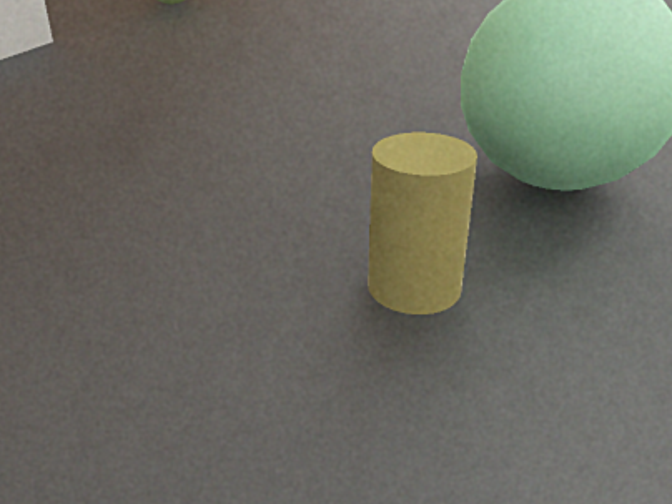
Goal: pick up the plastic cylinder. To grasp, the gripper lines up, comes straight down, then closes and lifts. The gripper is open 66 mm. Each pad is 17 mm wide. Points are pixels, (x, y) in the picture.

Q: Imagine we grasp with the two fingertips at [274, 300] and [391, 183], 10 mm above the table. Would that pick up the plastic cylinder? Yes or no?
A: No
